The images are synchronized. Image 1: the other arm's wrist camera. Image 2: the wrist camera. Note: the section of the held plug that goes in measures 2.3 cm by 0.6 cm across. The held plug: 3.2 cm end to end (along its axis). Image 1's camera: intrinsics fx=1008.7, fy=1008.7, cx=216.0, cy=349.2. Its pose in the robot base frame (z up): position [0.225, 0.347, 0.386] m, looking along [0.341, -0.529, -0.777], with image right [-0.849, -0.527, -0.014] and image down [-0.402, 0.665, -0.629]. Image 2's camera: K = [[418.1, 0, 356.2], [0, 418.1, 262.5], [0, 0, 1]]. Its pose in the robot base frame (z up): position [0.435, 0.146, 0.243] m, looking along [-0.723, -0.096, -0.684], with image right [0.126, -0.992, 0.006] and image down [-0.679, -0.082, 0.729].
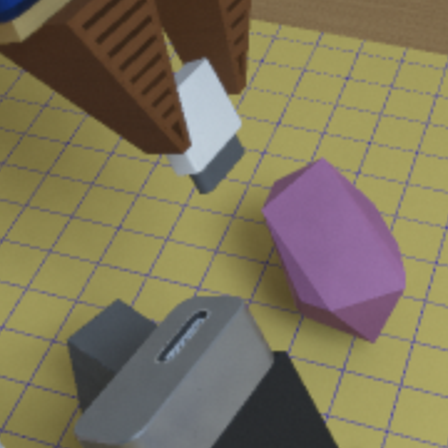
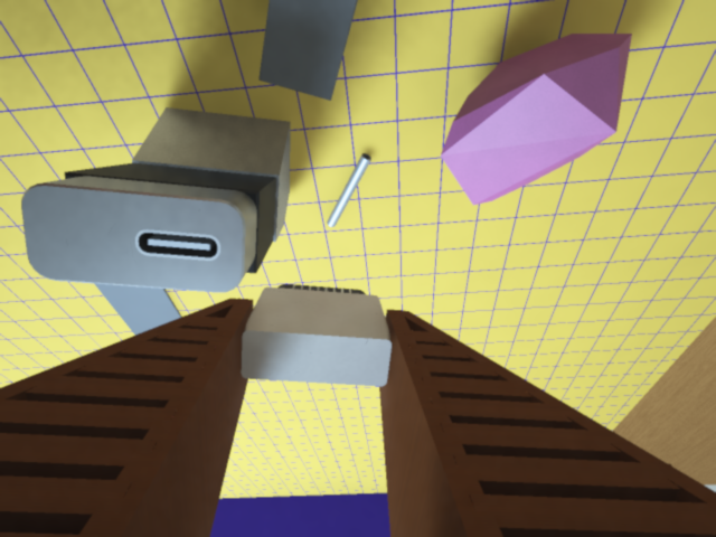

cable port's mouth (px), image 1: (182, 335)
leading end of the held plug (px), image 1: (223, 172)
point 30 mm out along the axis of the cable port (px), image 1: (135, 257)
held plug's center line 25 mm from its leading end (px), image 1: (184, 103)
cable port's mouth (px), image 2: (178, 245)
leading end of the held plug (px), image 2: (321, 297)
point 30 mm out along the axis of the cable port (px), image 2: (135, 276)
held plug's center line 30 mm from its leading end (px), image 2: (316, 354)
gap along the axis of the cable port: 28.9 mm
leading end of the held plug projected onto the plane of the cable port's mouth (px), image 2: (322, 264)
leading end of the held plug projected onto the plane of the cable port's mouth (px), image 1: (261, 246)
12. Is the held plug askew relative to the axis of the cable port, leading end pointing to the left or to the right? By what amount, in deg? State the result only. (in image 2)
right, 0.9 degrees
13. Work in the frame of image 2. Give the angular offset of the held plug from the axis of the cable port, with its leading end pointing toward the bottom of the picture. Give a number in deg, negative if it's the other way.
1.4
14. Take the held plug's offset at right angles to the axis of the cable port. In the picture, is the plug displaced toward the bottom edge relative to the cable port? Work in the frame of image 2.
Yes
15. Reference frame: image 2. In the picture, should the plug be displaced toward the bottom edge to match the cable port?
No
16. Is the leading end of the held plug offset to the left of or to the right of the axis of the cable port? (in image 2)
right
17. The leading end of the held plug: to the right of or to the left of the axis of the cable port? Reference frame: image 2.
right
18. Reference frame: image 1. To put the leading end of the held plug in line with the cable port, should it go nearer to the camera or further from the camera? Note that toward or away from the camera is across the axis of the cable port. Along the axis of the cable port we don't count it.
nearer
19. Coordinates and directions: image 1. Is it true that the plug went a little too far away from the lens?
Yes
